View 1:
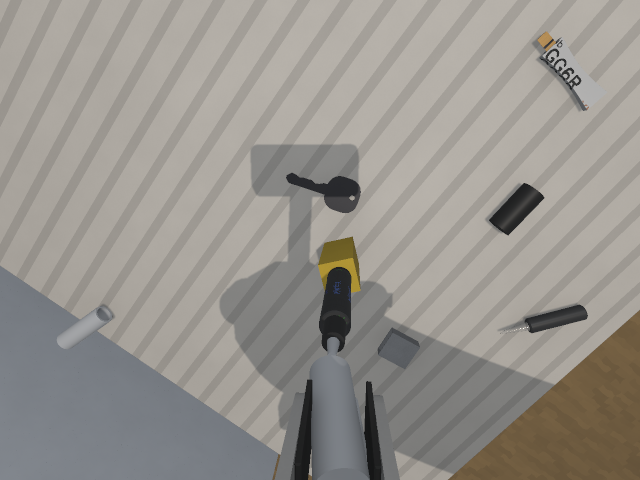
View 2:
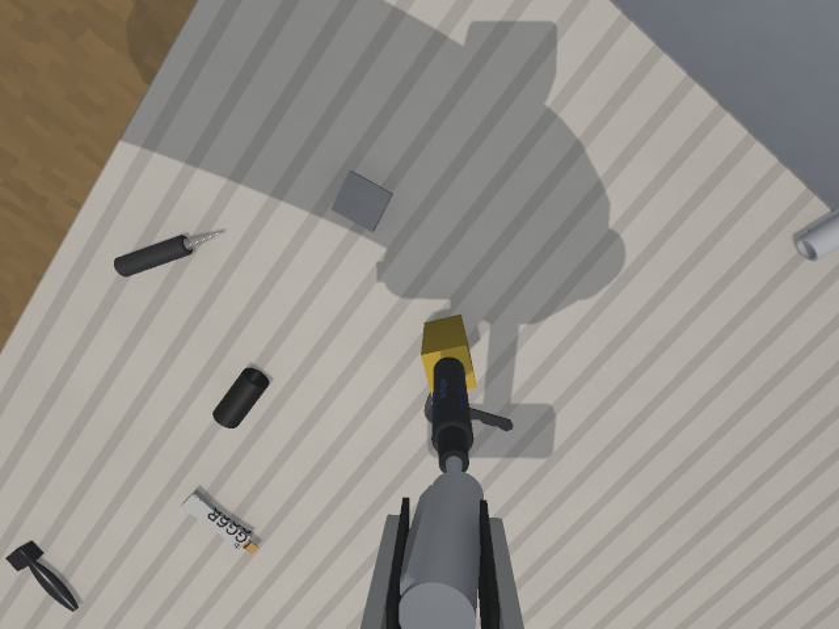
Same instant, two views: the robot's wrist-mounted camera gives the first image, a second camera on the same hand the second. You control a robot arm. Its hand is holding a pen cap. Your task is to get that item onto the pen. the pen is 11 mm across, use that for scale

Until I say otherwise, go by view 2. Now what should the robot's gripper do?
Swing the pen cap's tail end 7° to the right and 6° further from the camera, pivoting on its leading end. Shift the pen cap 1.5 mm further from the camera. Then push it straight on.
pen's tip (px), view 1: (331, 355)
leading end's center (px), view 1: (330, 371)
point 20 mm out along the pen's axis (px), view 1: (328, 387)
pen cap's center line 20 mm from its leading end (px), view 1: (334, 412)
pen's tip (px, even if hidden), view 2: (454, 482)
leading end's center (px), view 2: (456, 495)
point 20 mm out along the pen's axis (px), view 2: (457, 526)
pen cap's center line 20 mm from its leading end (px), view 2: (449, 537)
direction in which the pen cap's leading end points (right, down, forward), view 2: [0.14, -0.17, 0.98]
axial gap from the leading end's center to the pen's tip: 8.5 mm
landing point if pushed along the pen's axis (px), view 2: (455, 477)
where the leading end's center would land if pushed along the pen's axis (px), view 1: (331, 359)
